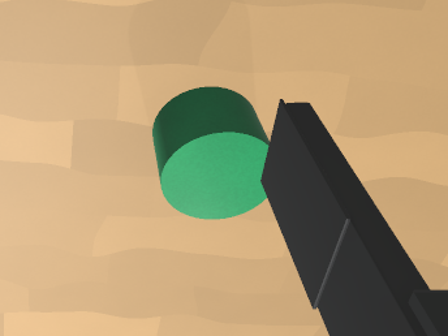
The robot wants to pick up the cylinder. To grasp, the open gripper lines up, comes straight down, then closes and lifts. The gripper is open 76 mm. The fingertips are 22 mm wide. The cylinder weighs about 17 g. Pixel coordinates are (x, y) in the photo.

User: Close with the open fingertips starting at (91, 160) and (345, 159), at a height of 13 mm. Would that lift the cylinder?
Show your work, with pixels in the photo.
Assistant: Way in: clear.
The fingers overlap it by 8 mm from their tips.
Width at the pads: 32 mm
Once gripped, the pads press on it head-on.
Weight: about 17 g
Center of mass: (211, 152), 1 mm horizontally from the middle of where it's gripped
The pads can hold that.
Answer: Yes.
